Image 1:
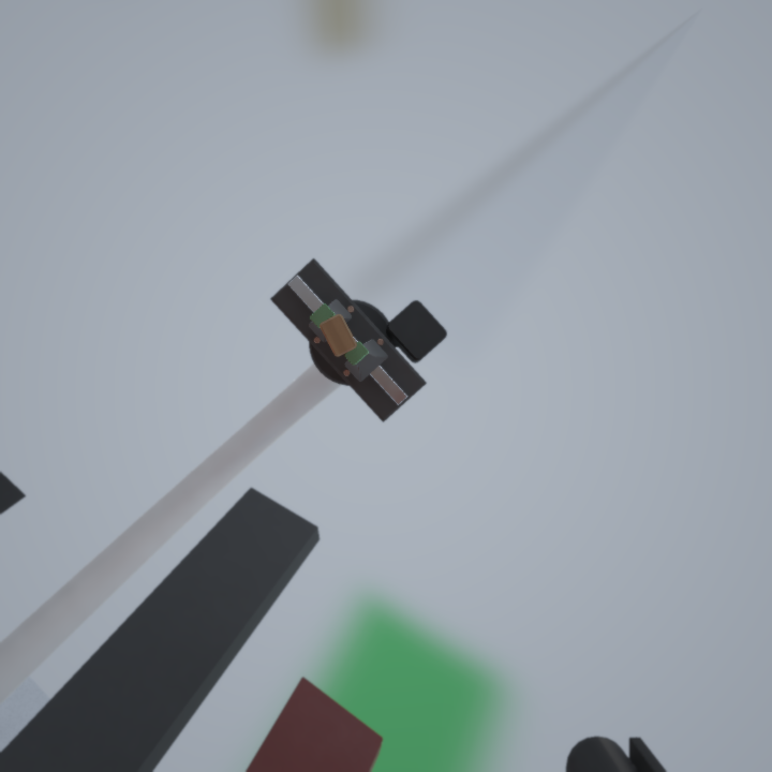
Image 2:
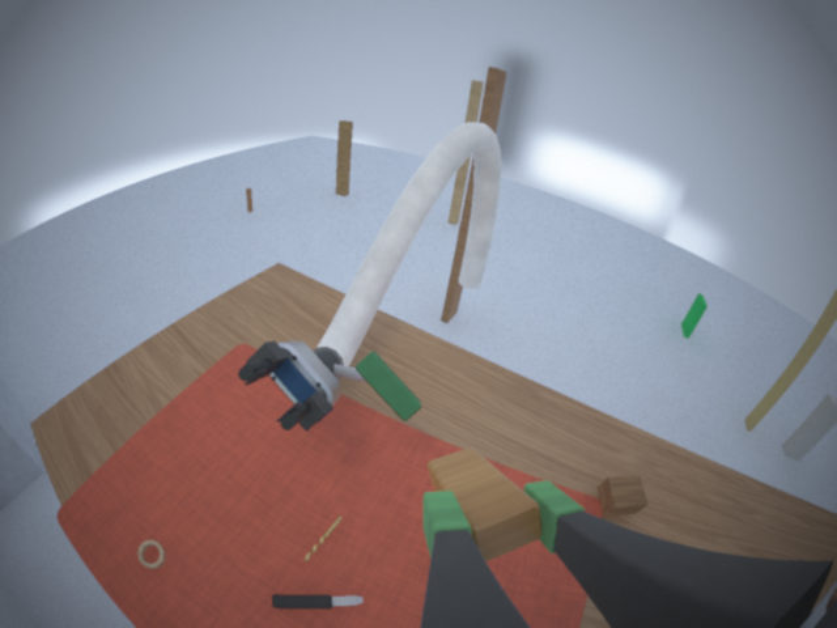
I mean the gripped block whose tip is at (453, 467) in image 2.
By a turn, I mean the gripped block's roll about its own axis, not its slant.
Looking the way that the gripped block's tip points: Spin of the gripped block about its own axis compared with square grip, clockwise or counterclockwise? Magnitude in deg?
15° counterclockwise
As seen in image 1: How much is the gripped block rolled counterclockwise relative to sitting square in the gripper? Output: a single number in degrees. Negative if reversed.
-15
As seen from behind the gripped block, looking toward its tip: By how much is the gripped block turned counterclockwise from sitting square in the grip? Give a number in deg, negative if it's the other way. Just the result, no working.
15
